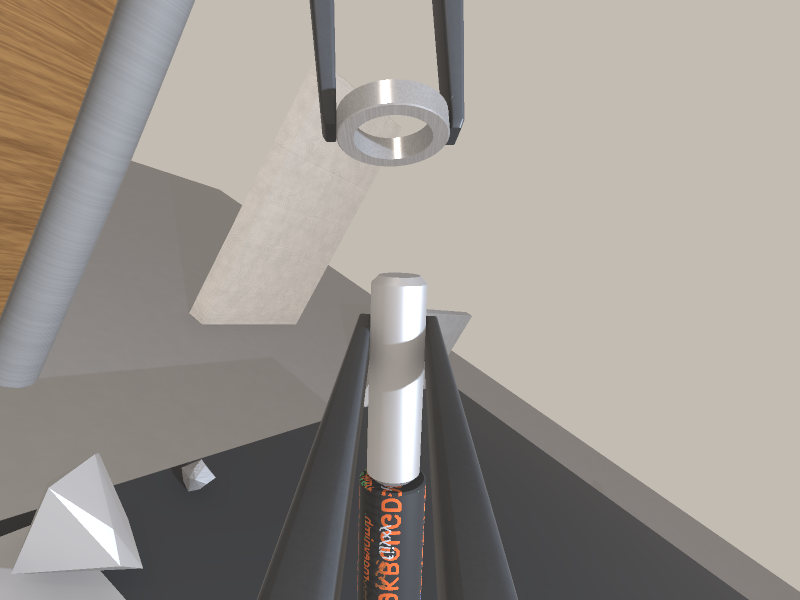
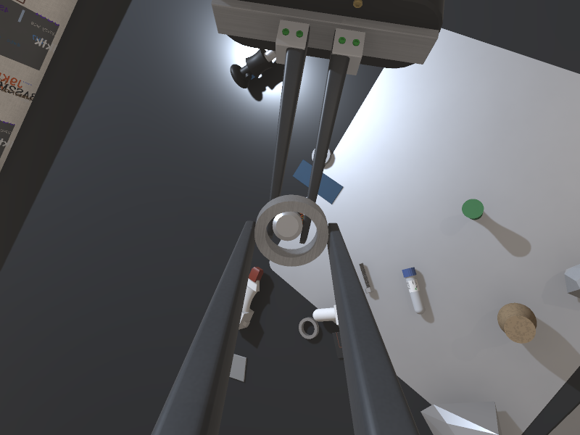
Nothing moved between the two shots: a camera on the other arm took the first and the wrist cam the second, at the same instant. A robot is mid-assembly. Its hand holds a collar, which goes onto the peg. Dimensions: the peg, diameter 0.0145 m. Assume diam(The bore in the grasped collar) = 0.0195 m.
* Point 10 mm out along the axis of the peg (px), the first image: (400, 236)
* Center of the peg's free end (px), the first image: (399, 275)
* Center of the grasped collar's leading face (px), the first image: (393, 138)
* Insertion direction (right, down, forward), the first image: [-0.03, 0.99, 0.17]
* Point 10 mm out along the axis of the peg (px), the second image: (286, 227)
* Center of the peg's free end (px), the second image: (287, 226)

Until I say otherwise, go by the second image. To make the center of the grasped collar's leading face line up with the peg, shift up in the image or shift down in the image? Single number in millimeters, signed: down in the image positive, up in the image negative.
0.9
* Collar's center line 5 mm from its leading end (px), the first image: (392, 120)
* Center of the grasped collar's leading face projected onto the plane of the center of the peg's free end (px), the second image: (293, 224)
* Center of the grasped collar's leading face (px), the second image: (291, 227)
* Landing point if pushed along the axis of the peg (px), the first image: (389, 275)

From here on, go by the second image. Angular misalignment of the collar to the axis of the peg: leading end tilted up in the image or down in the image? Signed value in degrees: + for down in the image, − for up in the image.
-25

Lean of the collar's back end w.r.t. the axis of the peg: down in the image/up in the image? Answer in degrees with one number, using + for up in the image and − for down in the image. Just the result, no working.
-25
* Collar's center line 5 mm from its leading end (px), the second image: (291, 233)
